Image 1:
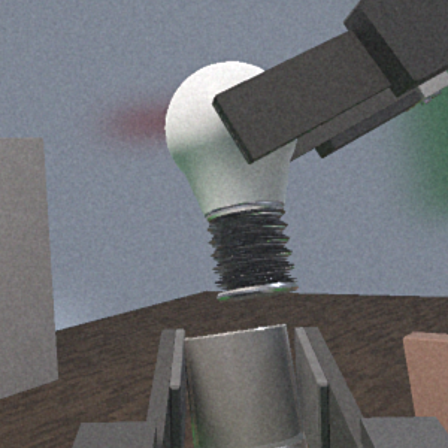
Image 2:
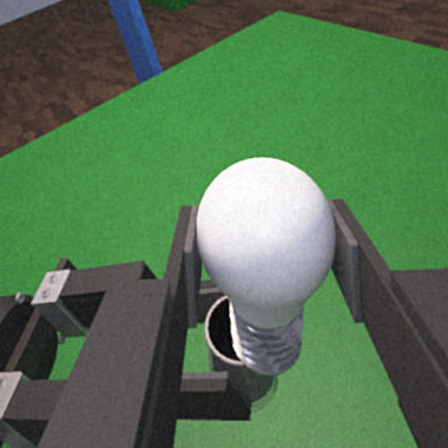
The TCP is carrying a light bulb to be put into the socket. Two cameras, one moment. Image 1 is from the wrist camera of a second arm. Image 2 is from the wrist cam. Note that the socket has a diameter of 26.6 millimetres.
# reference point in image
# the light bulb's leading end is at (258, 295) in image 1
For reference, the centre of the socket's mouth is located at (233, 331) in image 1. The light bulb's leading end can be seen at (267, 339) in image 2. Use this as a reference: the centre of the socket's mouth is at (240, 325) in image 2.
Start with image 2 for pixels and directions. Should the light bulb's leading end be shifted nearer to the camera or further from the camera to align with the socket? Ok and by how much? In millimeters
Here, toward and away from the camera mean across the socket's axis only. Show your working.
Image 2: leading end at (267, 339), socket at (240, 325)
Image 1: leading end at (258, 295), socket at (233, 331)
Let g be the gap along the axis, d the offset away from image 2's camera, and s the offset to the right in image 2
s ≈ 9.9 mm
In image 2 it looks -4.5 mm out along the axis: 0.56 g + 0.83 d - 0.03 s = -4.5
In image 1 it looks 8.9 mm out along the axis: 1.0 g = 8.9
Solving: g = 8.9 mm, d = -11.1 mm
Final answer: Further, 11.1 mm
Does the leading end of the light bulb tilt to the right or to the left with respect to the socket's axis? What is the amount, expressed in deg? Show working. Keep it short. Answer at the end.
Leading end at (267, 339)
50 mm back along its center line: (264, 239)
If it were straight, that would be at (264, 239)
The difference has a component of 0.4 px to the right
At about 3.07 px/mm, that's 0.4 / 3.07 = 0.1 mm
Its tail end leans asin(0.1 / 50) = 0° that way
Final answer: 0 deg
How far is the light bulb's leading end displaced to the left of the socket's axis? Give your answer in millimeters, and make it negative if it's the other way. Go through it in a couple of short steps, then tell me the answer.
Leading end at (267, 339), socket at (240, 325)
Gap along the axis ≈ 8.9 mm
Pushed straight in, it lands at (267, 355)
Its miss has a component of 25.6 px to the right
Scale that way ≈ 2.58 px/mm
Offset = 25.6 / 2.58 = 9.9 mm
Final answer: -9.9
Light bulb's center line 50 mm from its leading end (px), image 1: (233, 139)
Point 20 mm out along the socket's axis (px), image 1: (222, 258)
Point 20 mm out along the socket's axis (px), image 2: (238, 290)
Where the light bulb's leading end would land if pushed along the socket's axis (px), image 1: (263, 327)
